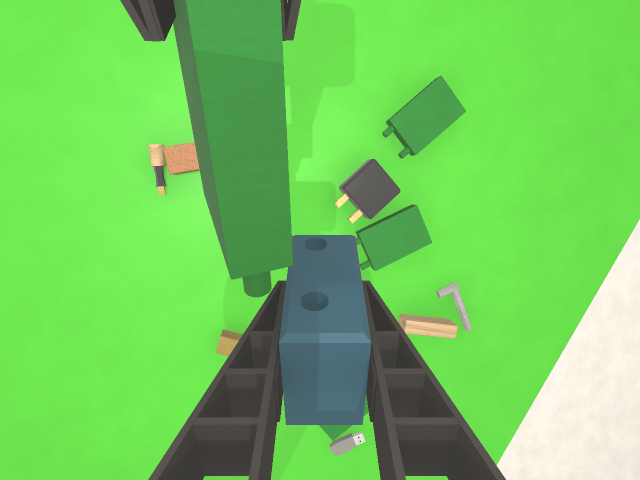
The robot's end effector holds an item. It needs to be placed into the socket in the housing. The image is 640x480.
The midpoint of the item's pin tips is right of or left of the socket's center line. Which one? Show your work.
Tip at (246, 260), socket at (315, 269)
Gap along the axis ≈ 5.6 mm
Pushed straight in, it lands at (248, 276)
Its miss has a component of 67.1 px left
Scale that way ≈ 3.42 px/mm
Offset = 67.1 / 3.42 = 19.6 mm
Final answer: Left
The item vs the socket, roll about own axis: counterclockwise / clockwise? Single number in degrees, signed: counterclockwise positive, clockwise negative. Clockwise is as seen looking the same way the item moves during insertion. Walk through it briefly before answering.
Across its tip, its midline runs from (234, 262) to (257, 257)
Matched to the socket, that would run from (234, 260) to (258, 260)
So it's rolled about 22° counterclockwise
Final answer: 22
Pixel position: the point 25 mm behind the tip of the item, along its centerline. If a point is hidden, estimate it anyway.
(235, 177)
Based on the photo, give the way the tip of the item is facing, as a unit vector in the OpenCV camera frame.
[0.00, 0.84, 0.54]
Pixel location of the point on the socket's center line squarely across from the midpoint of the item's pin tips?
(315, 254)
